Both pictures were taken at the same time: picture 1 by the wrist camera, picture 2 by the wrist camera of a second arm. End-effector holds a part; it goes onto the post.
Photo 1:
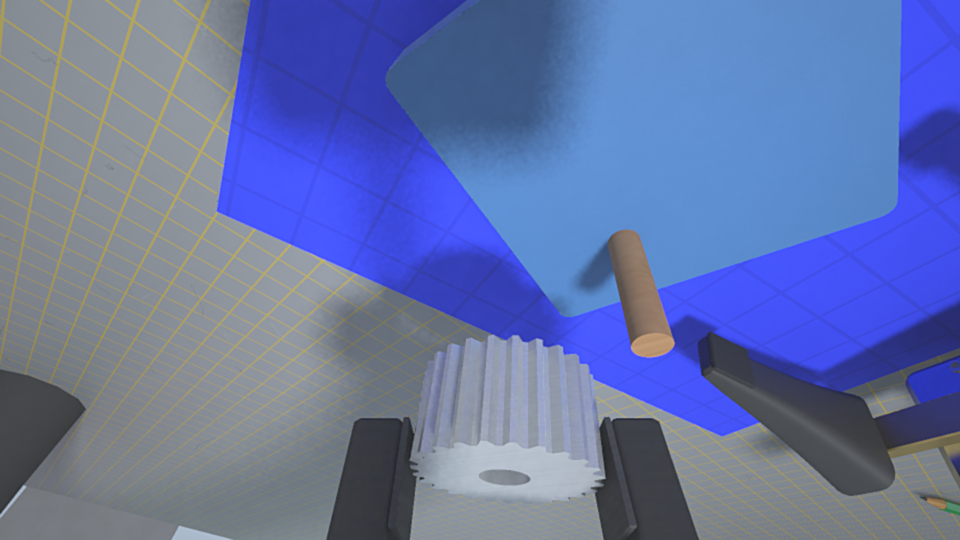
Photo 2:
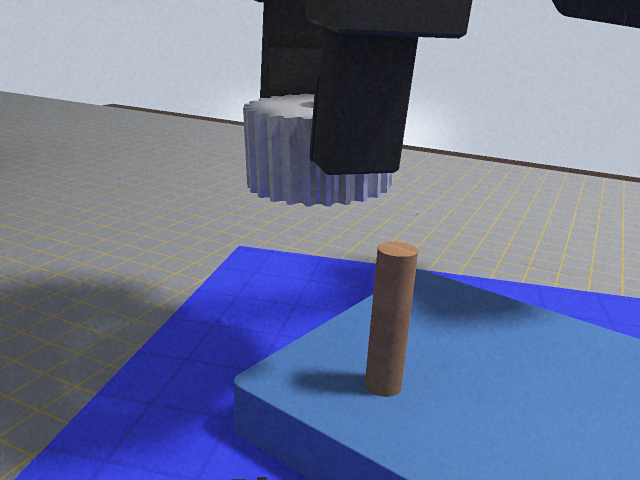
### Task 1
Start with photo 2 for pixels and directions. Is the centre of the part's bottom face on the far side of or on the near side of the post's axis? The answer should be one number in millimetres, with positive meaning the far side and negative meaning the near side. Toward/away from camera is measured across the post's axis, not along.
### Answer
28.5
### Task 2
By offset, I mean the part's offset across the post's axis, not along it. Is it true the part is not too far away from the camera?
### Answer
No
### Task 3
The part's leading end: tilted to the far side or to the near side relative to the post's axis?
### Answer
Far side
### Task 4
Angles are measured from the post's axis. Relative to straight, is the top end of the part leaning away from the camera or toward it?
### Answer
It leans 2 degrees toward the camera.
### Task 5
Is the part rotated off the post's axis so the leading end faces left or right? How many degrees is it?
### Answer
3 degrees right
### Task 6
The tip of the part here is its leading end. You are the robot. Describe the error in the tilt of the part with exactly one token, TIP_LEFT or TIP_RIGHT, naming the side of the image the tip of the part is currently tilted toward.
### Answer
TIP_RIGHT
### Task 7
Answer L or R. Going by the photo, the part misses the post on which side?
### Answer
L
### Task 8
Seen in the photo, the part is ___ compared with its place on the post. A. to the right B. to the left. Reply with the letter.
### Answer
B
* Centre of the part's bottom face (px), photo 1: [507, 381]
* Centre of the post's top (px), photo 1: [652, 345]
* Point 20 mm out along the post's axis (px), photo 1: [673, 423]
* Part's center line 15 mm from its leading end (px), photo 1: [505, 441]
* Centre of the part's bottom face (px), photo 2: [319, 183]
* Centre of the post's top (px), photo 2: [397, 248]
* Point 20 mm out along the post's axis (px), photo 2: [406, 170]
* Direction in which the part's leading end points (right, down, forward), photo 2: [0.01, 0.92, 0.38]
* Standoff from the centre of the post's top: 7.6 mm
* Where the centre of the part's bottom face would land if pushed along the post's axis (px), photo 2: [318, 207]
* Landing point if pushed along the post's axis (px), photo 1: [508, 356]
